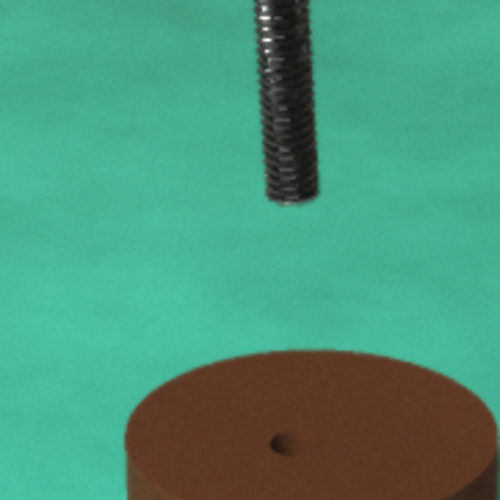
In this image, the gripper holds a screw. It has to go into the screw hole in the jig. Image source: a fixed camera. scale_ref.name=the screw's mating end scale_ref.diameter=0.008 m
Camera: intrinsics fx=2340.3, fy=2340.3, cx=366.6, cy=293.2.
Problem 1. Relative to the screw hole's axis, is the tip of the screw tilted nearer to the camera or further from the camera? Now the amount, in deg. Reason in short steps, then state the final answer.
If it were straight, the screw would be seen about 68° from end-on
It's seen about 66° from end-on
Its top leans 68 - 66 = 2° nearer to the camera, so its tip points further from the camera
Answer: Further, 2°
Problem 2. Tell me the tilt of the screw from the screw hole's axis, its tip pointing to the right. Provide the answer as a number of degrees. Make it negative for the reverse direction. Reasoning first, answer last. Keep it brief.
Tip at (292, 196)
20 mm back along its center line: (285, 63)
If it were straight, that would be at (292, 61)
The difference has a component of 7.5 px to the left
At about 7.23 px/mm, that's 7.5 / 7.23 = 1.0 mm
Its top leans asin(1.0 / 20) = 3° that way, so its tip points to the right
Answer: 3
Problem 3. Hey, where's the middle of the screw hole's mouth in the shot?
(296, 443)
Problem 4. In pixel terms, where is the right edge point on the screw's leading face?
(319, 194)
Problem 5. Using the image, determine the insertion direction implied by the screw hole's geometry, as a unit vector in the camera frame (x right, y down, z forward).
[-0.01, 0.91, 0.41]
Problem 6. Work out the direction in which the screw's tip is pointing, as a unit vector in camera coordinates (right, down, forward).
[0.04, 0.90, 0.44]
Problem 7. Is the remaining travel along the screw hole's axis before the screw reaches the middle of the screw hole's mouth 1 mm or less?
No
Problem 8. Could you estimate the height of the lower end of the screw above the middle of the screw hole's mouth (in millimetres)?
40.3 mm
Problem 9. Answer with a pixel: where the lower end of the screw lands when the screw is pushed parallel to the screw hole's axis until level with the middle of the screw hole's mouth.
(293, 447)
